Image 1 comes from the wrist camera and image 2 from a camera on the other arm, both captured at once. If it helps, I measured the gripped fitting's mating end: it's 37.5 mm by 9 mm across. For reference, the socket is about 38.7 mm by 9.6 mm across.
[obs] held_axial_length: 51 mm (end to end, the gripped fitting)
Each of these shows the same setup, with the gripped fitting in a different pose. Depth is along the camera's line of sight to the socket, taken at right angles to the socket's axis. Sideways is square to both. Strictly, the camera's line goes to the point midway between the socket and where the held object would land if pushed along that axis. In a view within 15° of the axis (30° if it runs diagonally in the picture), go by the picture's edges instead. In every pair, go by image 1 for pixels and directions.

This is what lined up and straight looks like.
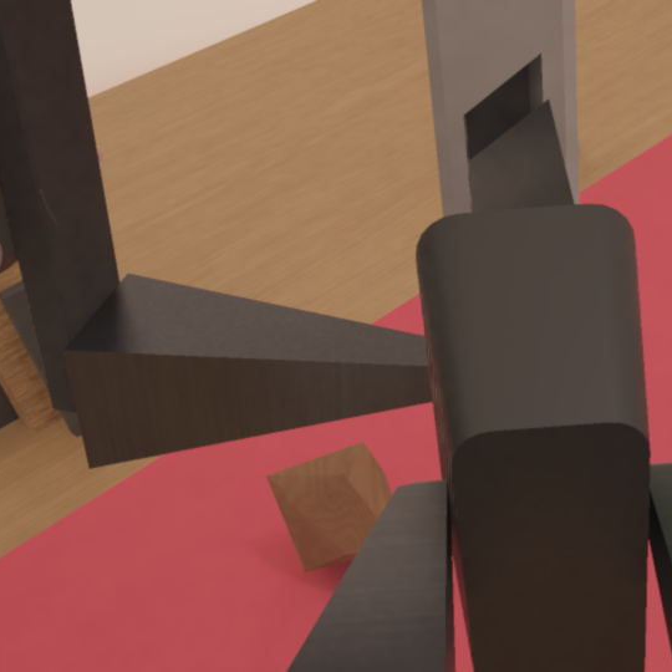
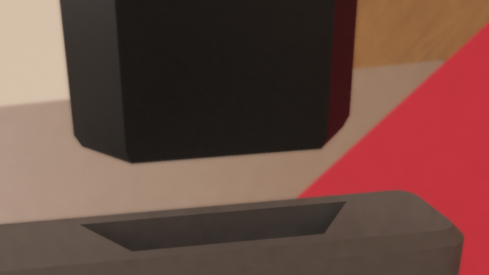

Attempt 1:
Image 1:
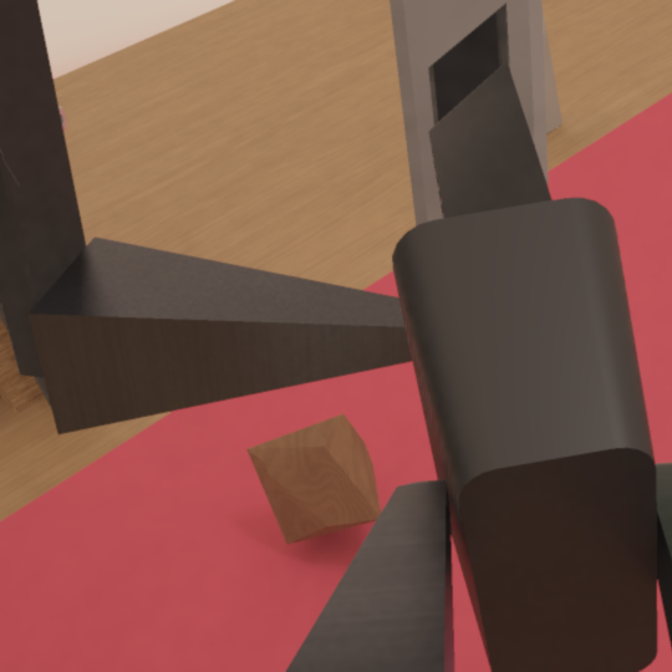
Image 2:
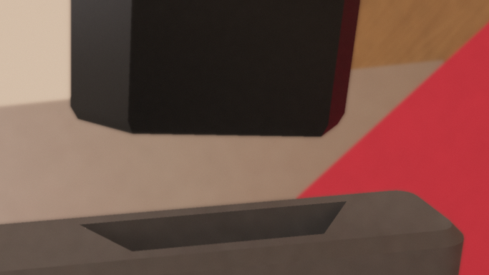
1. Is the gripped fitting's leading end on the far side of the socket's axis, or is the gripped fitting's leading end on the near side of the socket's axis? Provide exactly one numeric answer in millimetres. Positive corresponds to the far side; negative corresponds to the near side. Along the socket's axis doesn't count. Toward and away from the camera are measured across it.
0.0
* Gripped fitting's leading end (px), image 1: (482, 213)
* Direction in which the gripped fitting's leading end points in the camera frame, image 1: [-0.13, -0.64, 0.76]
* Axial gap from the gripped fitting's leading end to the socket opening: 13.8 mm

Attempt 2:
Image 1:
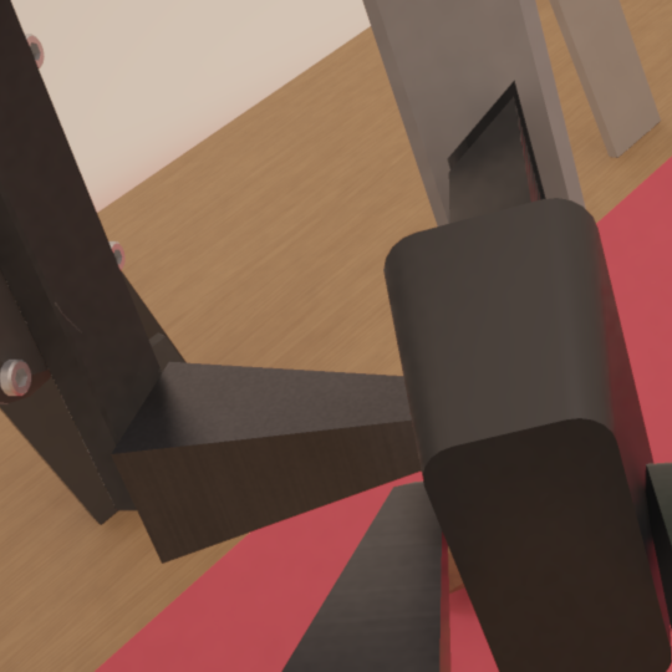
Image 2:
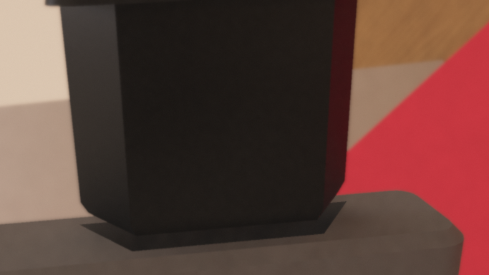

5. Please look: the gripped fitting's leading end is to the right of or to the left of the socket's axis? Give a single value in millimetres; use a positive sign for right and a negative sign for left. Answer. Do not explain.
-0.2

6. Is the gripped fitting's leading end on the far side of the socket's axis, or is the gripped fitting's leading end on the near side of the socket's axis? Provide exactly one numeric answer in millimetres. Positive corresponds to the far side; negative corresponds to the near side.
-0.1
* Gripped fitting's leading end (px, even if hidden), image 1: (515, 250)
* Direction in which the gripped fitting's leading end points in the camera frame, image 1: [-0.04, -0.55, 0.84]
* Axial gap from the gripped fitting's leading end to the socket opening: 1.9 mm

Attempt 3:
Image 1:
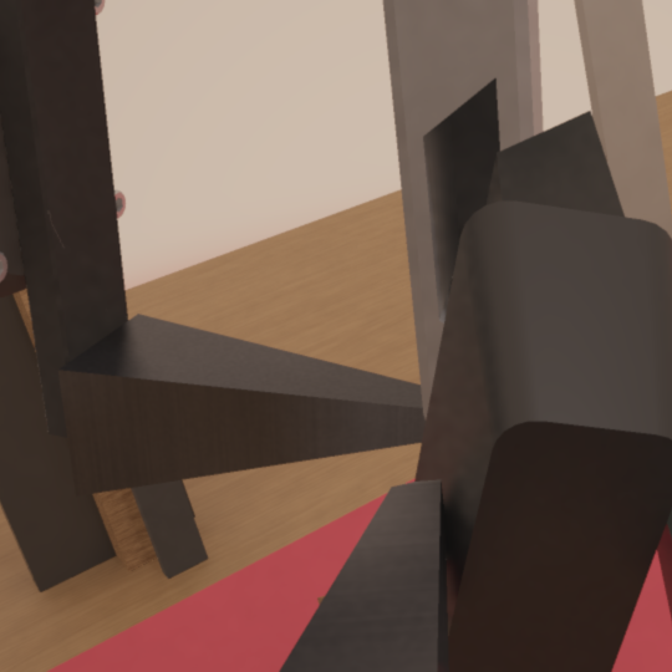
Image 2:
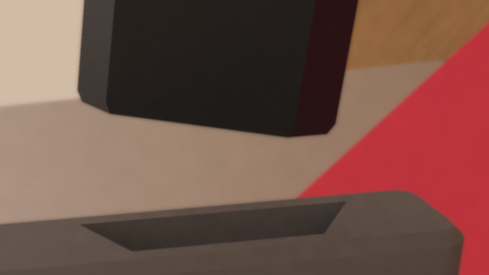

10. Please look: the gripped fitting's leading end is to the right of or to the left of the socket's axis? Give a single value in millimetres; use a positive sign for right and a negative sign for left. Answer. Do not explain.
6.0

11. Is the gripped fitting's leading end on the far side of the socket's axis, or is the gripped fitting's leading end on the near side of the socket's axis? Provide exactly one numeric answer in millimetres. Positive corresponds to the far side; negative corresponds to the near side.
-3.4
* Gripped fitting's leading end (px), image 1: (514, 250)
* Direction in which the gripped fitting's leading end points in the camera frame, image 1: [-0.04, -0.55, 0.84]
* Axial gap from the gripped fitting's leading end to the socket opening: 13.0 mm

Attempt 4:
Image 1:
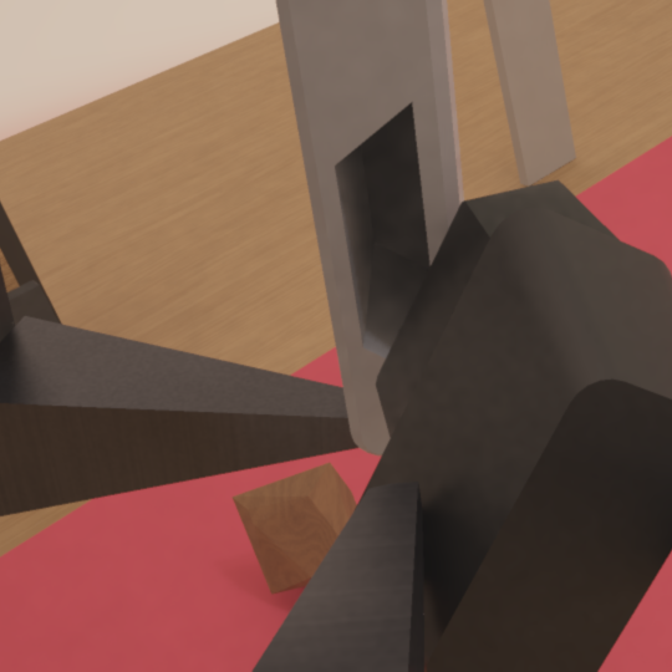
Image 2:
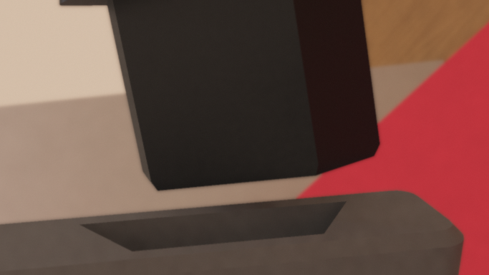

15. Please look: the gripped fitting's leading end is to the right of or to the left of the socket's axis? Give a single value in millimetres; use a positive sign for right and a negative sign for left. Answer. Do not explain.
7.4

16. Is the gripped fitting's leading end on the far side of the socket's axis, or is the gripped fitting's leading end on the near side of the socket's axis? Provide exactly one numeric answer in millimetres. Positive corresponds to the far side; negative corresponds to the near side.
3.4
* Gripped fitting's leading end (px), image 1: (450, 303)
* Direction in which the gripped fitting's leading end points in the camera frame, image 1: [-0.22, -0.40, 0.89]
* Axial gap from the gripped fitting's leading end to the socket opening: 4.3 mm

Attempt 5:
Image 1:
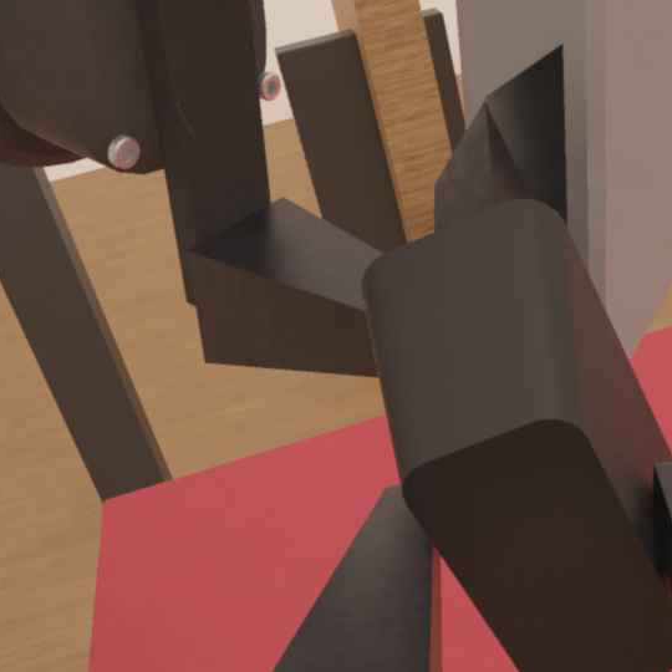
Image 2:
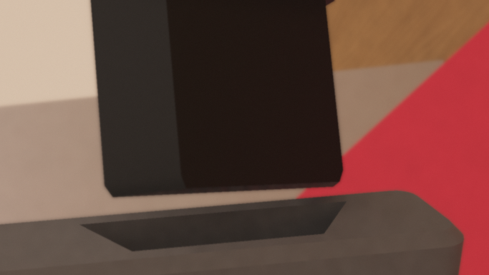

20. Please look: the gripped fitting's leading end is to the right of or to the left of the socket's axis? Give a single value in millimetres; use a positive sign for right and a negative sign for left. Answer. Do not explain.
2.5

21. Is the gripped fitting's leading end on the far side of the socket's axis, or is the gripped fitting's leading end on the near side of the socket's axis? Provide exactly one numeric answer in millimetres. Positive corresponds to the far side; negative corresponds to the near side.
2.9
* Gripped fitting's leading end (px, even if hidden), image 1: (515, 250)
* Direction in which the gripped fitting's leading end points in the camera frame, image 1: [-0.04, -0.55, 0.84]
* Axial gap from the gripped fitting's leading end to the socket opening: 5.2 mm
